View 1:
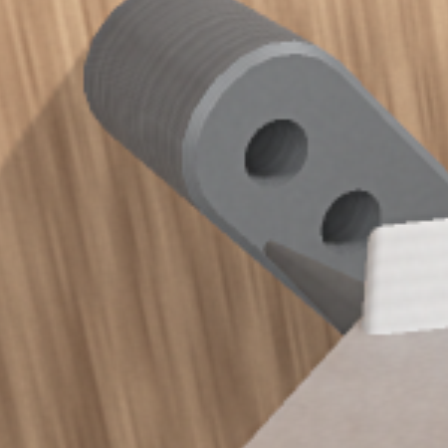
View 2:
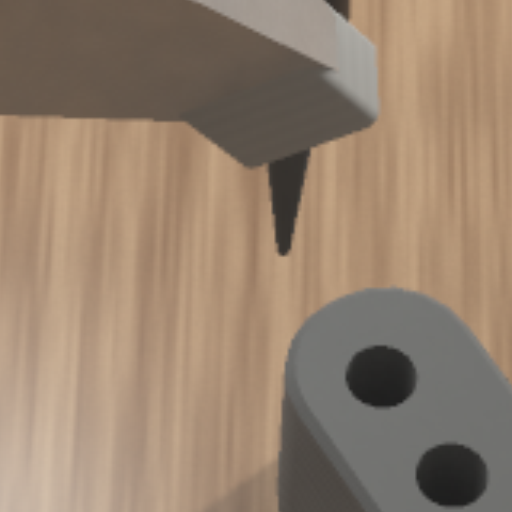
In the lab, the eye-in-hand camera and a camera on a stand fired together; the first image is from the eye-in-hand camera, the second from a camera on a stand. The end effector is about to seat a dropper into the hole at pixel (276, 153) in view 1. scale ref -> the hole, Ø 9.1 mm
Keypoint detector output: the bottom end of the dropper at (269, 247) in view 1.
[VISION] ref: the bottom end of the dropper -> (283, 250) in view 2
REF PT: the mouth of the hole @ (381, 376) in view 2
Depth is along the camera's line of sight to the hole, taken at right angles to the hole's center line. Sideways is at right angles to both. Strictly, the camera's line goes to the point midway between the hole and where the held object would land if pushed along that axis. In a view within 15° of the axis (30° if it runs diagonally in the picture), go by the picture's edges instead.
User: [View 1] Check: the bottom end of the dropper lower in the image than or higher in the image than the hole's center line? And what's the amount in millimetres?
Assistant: Lower, 8.9 mm
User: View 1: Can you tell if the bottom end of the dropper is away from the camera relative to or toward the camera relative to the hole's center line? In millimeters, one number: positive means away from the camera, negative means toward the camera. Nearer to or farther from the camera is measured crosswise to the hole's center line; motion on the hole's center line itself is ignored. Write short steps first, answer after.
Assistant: View 1: tip at (269, 247), hole at (276, 153)
View 2: tip at (283, 250), hole at (381, 376)
Let g be the gap along the axis, d the offset away from view 1's camera, and s the offset downward in view 1
s ≈ 8.9 mm
In view 1 it looks 5.3 mm out along the axis: 0.57 g + 0.82 d - 0.03 s = 5.3
In view 2 it looks 13.5 mm out along the axis: 0.5 g - 0.64 d - 0.58 s = 13.5
Solving: g = 24.3 mm, d = -10.1 mm
Final answer: -10.1
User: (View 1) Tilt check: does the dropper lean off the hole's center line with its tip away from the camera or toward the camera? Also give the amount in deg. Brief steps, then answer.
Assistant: If it were straight, the dropper would be seen about 37° from end-on
It's seen about 33° from end-on
Its tail end leans 37 - 33 = 4° toward the camera, so its tip points away from the camera
Final answer: Away, 4°
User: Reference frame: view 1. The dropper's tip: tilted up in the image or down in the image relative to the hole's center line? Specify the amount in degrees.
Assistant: Down, 2°
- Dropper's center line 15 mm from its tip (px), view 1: (336, 294)
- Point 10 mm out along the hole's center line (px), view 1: (315, 181)
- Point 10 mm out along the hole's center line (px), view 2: (386, 336)
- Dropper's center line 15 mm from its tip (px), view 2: (286, 171)
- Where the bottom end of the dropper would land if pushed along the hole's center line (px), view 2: (277, 353)
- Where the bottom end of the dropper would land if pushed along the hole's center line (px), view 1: (178, 171)
